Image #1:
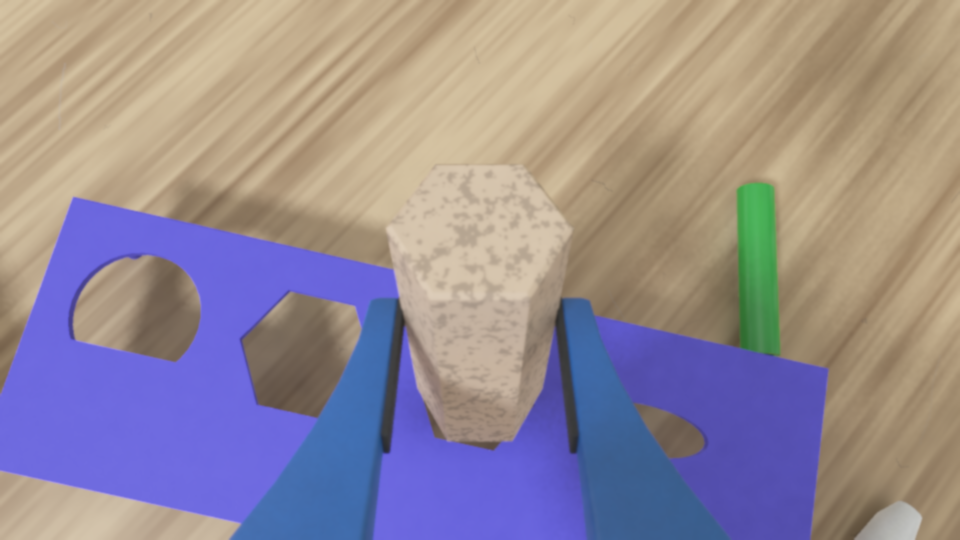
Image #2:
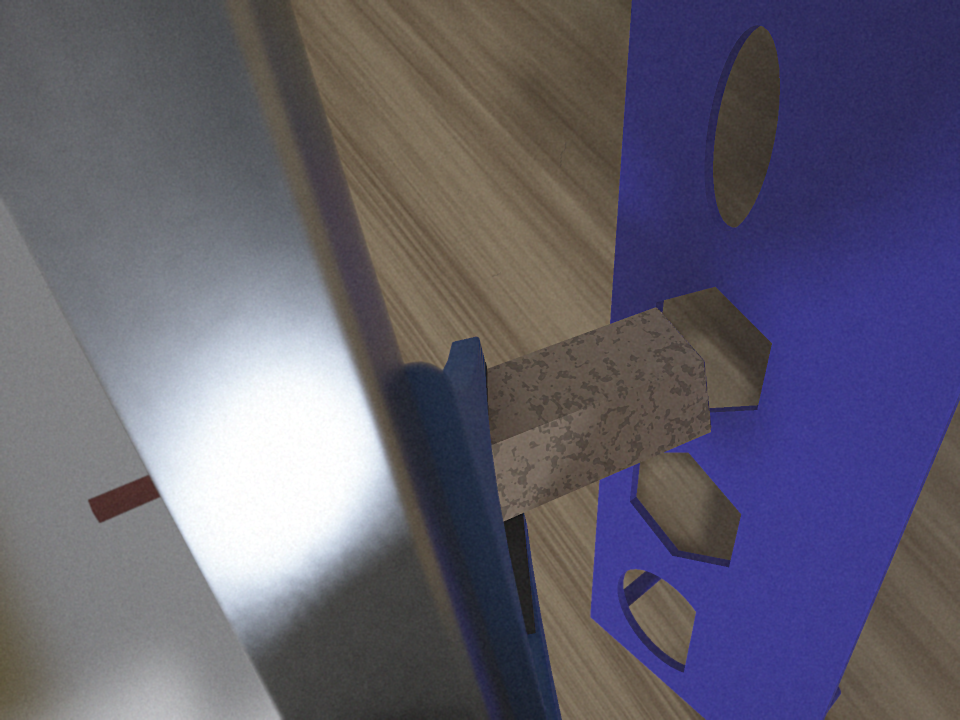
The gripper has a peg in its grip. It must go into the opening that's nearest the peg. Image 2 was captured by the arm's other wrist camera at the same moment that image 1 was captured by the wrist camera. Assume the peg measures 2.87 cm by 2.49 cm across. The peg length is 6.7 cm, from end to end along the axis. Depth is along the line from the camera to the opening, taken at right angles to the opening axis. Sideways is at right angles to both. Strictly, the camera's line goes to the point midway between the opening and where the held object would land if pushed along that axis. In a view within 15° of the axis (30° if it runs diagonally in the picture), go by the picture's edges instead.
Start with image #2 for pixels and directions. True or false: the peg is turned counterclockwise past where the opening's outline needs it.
True

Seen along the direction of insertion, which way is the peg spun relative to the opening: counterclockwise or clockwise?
It's spun counterclockwise.

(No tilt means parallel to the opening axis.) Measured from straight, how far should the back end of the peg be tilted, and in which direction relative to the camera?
17°, toward the camera
